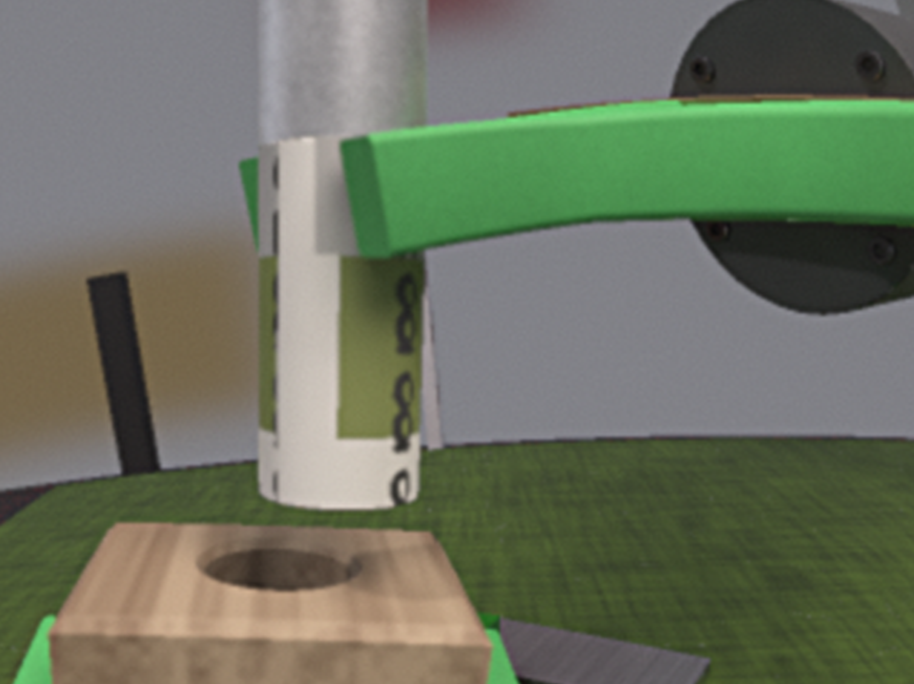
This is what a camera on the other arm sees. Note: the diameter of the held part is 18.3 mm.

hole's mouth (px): [278, 562]
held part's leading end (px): [338, 493]
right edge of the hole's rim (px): [352, 565]
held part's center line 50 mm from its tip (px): [343, 63]
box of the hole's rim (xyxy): [204, 540, 352, 587]
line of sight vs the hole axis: 71°
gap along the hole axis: 11.1 mm
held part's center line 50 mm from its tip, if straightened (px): [357, 61]
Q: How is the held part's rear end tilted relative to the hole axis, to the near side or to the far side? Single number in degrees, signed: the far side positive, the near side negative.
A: 2
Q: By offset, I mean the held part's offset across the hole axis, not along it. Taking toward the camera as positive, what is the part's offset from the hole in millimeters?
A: 7.0 mm
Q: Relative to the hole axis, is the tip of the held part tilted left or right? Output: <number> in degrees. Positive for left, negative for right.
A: -2
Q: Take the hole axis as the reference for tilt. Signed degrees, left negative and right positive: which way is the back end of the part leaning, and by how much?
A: -2°
